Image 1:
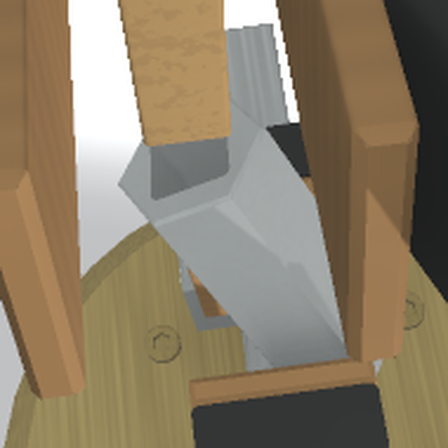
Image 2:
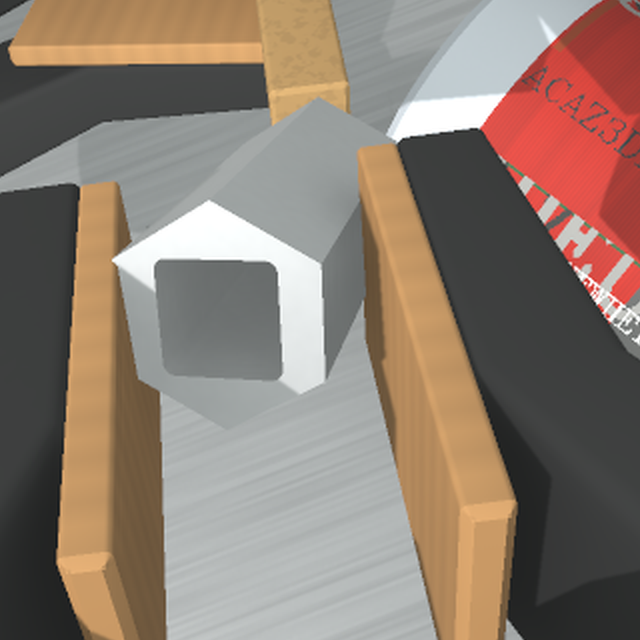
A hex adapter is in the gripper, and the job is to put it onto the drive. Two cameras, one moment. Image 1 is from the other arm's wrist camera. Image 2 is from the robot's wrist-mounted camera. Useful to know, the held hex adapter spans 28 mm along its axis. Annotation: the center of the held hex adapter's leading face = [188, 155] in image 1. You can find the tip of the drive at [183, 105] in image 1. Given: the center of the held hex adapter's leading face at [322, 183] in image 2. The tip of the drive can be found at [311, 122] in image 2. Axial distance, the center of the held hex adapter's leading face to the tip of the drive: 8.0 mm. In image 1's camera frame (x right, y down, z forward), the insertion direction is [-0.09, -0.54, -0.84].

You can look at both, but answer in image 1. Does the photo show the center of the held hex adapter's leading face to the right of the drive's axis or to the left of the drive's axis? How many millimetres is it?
0.1 mm left

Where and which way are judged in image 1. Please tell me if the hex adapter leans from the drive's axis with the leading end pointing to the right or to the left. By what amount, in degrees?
23° left

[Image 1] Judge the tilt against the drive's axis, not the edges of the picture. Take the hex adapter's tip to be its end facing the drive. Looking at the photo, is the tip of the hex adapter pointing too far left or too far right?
It's pointing too far left.

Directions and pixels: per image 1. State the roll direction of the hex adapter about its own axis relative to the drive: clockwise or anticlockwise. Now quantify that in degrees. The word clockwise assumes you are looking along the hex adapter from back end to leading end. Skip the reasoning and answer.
0°

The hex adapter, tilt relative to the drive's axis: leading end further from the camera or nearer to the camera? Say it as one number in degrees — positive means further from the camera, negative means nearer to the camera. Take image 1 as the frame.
17

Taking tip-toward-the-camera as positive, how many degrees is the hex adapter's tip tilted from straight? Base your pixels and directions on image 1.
-17 degrees
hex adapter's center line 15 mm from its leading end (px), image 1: [270, 259]
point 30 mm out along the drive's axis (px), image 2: [359, 399]
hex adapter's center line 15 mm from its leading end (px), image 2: [276, 244]
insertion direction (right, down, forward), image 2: [-0.05, -0.73, 0.68]
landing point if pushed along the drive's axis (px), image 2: [311, 123]
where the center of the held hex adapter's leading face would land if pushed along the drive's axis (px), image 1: [182, 105]
